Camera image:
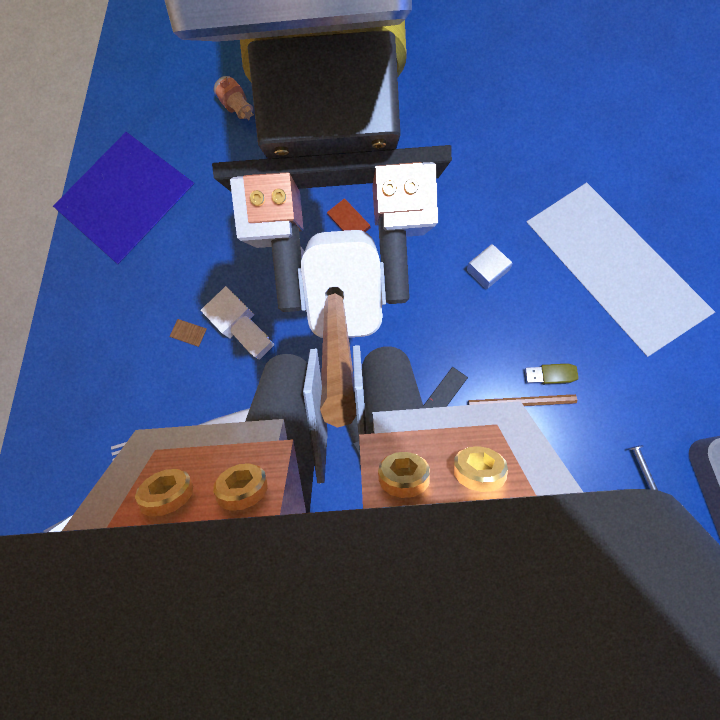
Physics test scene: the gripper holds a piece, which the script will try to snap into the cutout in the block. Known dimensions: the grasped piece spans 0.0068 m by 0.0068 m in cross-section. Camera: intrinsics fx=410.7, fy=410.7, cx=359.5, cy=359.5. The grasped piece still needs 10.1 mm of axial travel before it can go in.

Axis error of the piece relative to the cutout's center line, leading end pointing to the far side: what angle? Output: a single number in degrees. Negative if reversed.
5

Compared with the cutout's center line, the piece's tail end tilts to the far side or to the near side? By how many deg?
near side, 5°

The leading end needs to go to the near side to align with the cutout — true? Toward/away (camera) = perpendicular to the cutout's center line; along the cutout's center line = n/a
no

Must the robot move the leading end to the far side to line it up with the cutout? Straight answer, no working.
yes

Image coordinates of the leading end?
(334, 303)

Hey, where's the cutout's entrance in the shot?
(334, 296)

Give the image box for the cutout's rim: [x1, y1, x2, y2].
[325, 287, 343, 305]

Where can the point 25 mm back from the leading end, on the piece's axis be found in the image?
(335, 323)

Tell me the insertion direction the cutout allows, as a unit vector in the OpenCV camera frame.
[-0.03, -0.46, 0.89]

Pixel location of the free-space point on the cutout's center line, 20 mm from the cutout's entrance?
(333, 314)

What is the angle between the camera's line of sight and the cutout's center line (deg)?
19°

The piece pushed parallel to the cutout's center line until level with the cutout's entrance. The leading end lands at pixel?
(334, 294)

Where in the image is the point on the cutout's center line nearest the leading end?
(333, 304)

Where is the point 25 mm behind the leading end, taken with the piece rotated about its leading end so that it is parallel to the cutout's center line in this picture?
(332, 329)
